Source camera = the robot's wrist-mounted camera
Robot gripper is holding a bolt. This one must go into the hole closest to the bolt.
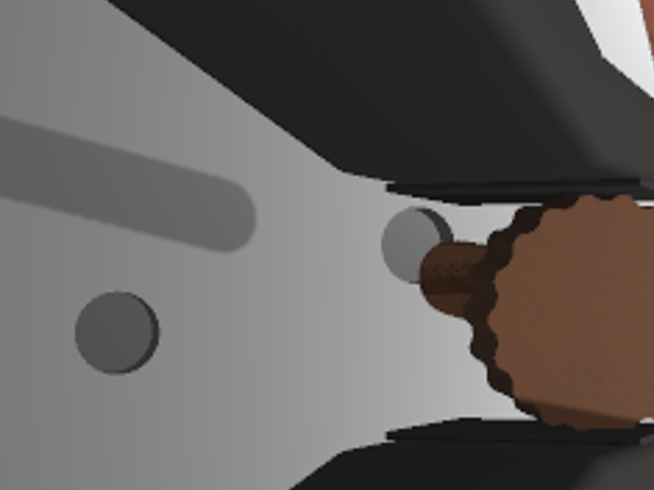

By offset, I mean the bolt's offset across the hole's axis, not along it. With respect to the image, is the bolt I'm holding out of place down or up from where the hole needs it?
down
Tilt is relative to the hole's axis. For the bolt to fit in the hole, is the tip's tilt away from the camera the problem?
Yes
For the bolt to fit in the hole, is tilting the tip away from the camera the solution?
No
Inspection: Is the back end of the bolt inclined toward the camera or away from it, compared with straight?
The back end is inclined 5° toward the camera.
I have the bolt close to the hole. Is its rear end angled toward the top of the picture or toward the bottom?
Bottom
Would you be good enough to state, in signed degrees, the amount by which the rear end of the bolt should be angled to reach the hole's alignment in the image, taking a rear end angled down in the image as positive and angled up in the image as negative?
-3°
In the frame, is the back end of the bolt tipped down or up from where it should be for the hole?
down
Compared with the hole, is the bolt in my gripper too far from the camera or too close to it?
It's too close to the camera.
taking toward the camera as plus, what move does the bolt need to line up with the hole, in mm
-2.0 mm
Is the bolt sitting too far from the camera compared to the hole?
No
